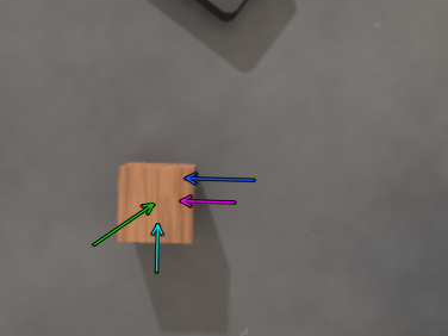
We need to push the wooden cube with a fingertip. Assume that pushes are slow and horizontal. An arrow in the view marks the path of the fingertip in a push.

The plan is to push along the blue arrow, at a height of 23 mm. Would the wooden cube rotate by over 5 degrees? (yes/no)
yes
